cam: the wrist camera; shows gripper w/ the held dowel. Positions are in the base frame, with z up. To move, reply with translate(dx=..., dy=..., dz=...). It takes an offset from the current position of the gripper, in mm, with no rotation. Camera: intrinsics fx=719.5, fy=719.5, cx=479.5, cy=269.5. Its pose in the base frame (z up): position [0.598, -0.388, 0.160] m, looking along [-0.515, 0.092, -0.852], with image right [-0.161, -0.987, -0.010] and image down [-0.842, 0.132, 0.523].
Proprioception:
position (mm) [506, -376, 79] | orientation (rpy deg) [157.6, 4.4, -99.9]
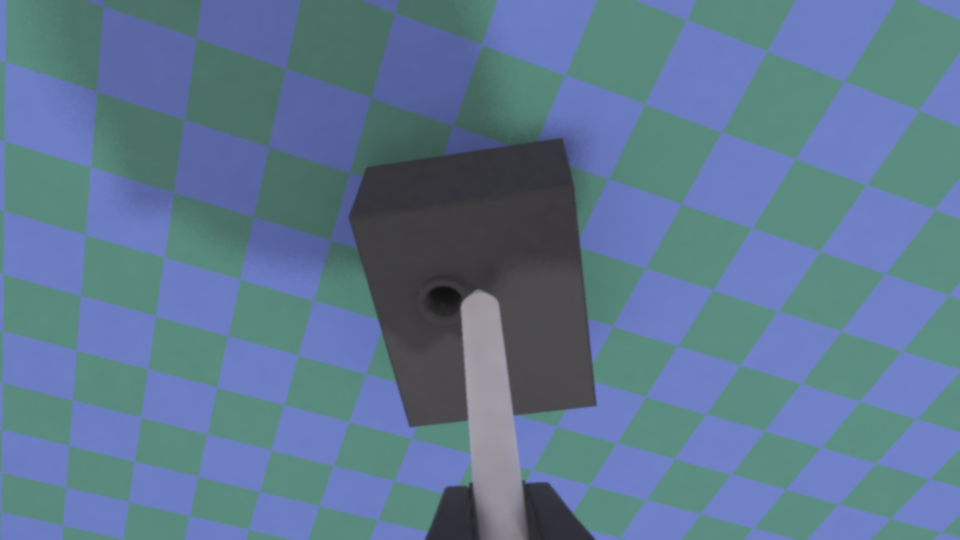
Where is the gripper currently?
[506, -376, 79]
